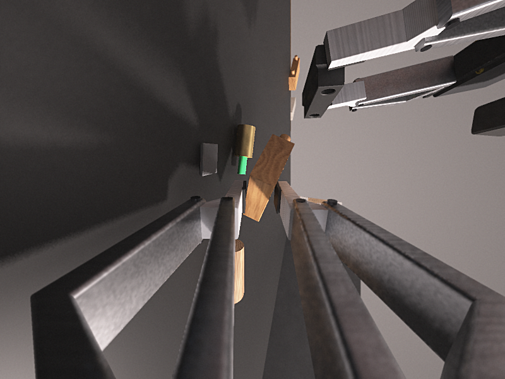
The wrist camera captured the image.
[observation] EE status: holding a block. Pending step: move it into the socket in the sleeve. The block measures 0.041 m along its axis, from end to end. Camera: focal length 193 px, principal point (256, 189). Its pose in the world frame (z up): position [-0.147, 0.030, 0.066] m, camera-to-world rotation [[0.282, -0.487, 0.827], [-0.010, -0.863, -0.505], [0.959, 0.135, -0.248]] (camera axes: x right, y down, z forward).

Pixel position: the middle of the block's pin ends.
(277, 157)
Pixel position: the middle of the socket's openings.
(319, 105)
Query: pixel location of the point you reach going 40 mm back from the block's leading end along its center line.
(255, 202)
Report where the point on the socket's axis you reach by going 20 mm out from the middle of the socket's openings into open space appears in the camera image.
(319, 133)
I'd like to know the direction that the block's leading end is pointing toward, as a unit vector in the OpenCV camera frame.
[0.41, -0.80, 0.44]
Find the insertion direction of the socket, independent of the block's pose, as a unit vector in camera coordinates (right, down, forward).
[-0.02, -1.00, -0.06]
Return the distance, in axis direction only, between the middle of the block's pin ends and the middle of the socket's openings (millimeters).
37.4 mm
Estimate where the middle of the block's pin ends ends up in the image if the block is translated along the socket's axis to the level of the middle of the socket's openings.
(277, 106)
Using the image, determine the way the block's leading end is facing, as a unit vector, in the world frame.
[0.87, 0.46, 0.18]
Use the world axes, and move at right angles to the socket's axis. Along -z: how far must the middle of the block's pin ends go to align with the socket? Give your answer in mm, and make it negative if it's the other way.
-30.0
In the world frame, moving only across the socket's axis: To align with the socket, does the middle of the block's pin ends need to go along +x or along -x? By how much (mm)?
Can't tell exactly from this view: probably between 6.0 mm +x and 16.0 mm +x. A closer look or another angle would help.
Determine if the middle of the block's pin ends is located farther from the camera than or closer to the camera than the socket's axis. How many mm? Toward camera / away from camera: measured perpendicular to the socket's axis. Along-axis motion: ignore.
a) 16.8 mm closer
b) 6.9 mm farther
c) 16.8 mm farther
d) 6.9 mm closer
d
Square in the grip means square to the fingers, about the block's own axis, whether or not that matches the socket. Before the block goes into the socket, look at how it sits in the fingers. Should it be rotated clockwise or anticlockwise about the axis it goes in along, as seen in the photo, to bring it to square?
It should be rotated anticlockwise.
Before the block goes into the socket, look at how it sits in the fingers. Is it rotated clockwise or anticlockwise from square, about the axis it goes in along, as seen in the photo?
It's rotated clockwise from square.
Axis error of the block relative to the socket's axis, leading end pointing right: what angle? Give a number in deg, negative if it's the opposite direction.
18
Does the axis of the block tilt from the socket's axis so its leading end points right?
Yes
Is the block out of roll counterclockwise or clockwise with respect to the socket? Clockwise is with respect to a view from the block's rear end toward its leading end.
Clockwise
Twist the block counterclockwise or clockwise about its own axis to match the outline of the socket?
Counterclockwise
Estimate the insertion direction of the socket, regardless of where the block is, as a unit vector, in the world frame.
[0.43, 0.89, -0.14]
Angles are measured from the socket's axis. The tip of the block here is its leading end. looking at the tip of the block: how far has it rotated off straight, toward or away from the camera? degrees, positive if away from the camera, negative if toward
+36°
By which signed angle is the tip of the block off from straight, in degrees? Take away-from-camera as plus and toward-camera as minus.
+36°
